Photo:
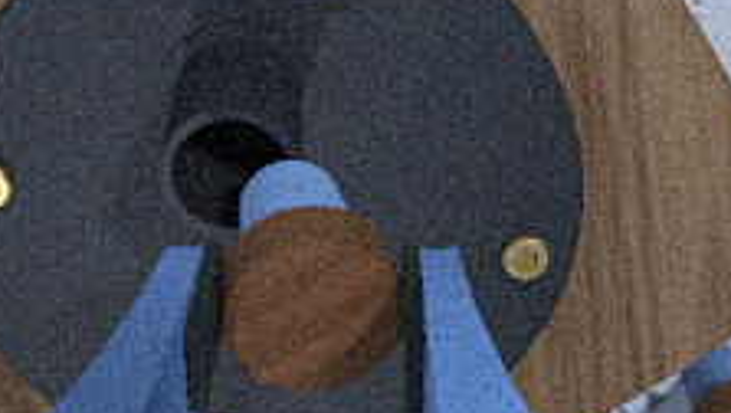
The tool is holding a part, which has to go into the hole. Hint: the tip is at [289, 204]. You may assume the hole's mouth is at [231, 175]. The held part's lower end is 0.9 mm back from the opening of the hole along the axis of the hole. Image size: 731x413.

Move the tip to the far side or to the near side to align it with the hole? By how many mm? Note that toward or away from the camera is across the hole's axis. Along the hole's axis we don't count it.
3.0 mm to the near side
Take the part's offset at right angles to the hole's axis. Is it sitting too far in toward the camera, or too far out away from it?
Too far out away from it
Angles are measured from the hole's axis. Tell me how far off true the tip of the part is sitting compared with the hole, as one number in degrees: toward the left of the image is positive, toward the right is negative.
6°
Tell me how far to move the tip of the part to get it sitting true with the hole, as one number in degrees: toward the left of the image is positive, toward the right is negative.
-6°
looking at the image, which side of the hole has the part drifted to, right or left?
right
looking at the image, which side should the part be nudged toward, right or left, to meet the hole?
left
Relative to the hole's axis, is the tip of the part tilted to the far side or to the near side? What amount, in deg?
4 degrees to the near side
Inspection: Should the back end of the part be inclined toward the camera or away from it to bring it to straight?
The back end should be inclined 4° toward the camera.
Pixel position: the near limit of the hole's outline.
[232, 119]
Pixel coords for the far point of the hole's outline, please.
[229, 228]
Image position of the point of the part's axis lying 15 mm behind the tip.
[305, 276]
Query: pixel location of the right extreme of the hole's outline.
[291, 177]
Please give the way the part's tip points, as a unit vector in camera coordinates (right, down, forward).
[-0.16, -0.41, 0.90]
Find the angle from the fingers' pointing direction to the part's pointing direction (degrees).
11
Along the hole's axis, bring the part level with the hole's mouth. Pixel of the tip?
[289, 201]
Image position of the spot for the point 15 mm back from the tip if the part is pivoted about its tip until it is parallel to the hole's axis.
[290, 269]
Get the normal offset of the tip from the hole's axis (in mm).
7.5
